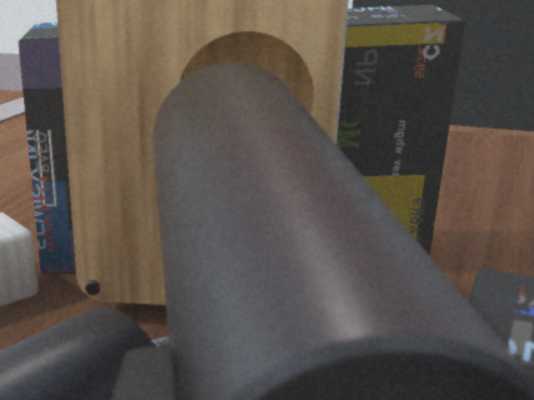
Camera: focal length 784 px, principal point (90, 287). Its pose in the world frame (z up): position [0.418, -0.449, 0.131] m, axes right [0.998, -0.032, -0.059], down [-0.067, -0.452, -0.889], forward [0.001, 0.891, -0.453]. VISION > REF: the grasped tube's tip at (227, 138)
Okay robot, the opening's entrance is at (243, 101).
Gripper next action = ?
Swing the grasped tube's back end 9 degrees left, pivoting on its tip. Shift the grasped tube 3.0 mm right and 2.8 mm up in the image. Then slide it straight in.
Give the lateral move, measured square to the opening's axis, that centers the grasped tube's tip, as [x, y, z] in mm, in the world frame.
[3.1, -0.7, 2.6]
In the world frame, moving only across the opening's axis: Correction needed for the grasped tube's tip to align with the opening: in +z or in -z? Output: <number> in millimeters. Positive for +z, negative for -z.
+2.6
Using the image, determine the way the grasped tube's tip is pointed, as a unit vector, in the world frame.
[0.08, 1.00, -0.02]
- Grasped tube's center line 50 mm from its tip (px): (255, 207)
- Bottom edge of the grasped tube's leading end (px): (221, 209)
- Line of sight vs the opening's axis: 14 degrees
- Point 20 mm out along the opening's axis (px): (241, 120)
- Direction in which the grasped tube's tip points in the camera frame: [0.05, -0.44, 0.90]
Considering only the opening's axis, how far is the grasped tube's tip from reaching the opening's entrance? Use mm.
Can't tell exactly from nearly end-on: about 24 to 48 mm. A look from the side would settle it.
